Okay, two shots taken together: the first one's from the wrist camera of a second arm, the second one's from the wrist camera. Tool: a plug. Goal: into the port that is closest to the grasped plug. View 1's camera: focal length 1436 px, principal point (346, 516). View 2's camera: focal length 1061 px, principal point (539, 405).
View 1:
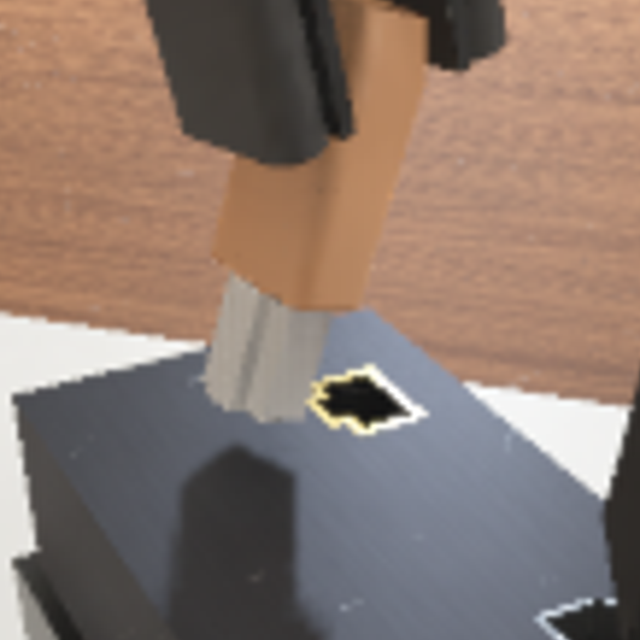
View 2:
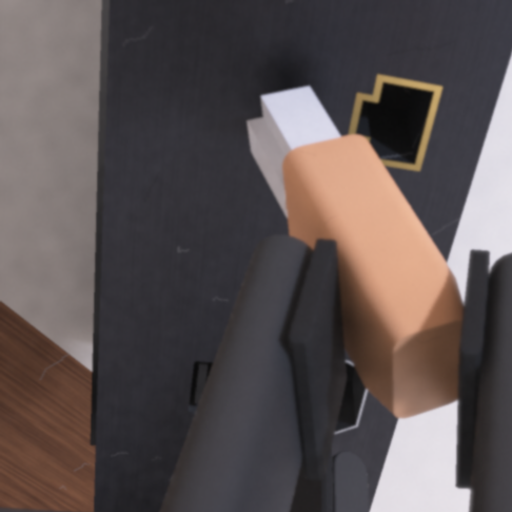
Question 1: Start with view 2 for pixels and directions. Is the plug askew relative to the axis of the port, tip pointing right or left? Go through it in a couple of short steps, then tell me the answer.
Tip at (288, 126)
30 mm back along its center line: (372, 270)
If it were straight, that would be at (293, 268)
The difference has a component of 77.3 px right
At about 8.56 px/mm, that's 77.3 / 8.56 = 9.0 mm
Its back end leans asin(9.0 / 30) = 17° that way, so its tip points left
=> Left
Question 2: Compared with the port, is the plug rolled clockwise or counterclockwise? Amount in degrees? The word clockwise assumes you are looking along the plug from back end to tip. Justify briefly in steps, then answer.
Across its tip, its midline runs from (256, 133) to (319, 120)
Matched to the port, that would run from (256, 127) to (319, 126)
So it's rolled about 13° counterclockwise
=> 13° counterclockwise
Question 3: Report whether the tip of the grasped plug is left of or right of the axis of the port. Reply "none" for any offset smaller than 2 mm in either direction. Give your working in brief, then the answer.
Tip at (288, 126), port at (399, 124)
Gap along the axis ≈ 4.4 mm
Pushed straight in, it lands at (287, 109)
Its miss has a component of 109.8 px left
Scale that way ≈ 7.2 px/mm
Offset = 109.8 / 7.2 = 15.2 mm
=> Left
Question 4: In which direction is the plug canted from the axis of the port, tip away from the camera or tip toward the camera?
Toward
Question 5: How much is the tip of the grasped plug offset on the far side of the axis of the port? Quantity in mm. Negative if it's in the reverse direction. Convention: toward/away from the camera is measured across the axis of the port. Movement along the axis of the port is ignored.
-3.5
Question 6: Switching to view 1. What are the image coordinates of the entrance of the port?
(365, 400)
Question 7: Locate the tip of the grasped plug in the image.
(252, 400)
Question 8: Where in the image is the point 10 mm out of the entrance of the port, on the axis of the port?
(365, 328)
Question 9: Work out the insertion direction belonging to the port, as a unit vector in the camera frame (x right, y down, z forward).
[0.01, 0.83, 0.56]
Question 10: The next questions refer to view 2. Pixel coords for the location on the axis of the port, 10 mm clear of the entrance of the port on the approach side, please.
(406, 164)
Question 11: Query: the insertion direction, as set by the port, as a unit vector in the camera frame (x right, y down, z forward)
[-0.18, -0.72, 0.67]
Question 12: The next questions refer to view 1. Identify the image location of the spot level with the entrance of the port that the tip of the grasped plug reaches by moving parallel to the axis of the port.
(254, 432)
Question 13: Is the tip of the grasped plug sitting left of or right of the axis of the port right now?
Left
